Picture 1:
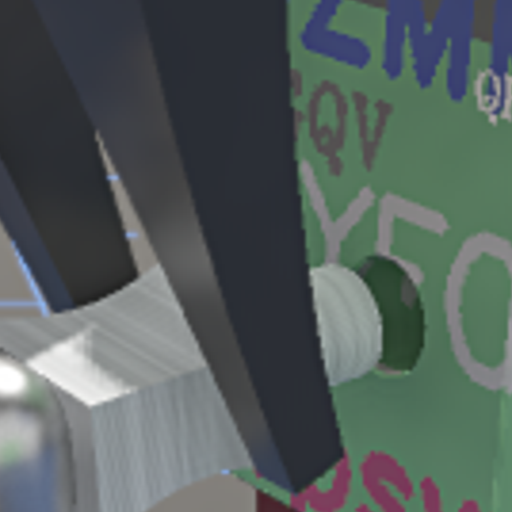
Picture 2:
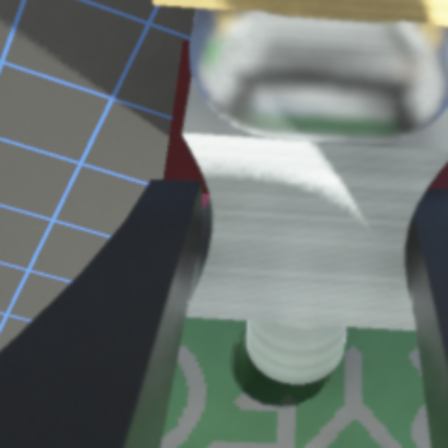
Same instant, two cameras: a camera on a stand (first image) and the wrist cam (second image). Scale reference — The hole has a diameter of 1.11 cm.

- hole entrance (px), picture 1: (383, 316)
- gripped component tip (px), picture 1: (348, 318)
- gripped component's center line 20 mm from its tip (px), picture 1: (170, 380)
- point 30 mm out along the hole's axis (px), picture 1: (121, 370)
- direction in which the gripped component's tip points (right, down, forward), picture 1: [0.81, -0.26, 0.52]
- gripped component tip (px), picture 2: (295, 345)
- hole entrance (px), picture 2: (282, 360)
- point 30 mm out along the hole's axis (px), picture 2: (283, 192)
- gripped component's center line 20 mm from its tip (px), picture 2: (308, 214)
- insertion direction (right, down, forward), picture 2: [-0.02, 0.65, 0.76]
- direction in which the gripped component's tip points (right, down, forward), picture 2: [-0.07, 0.75, 0.65]
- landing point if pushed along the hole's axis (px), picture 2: (294, 359)
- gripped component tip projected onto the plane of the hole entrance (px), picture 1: (373, 313)
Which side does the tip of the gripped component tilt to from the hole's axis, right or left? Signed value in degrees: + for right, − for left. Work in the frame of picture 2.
-3
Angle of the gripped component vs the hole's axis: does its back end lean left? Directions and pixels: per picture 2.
no
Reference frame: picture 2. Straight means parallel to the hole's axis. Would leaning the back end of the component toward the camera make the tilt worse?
No
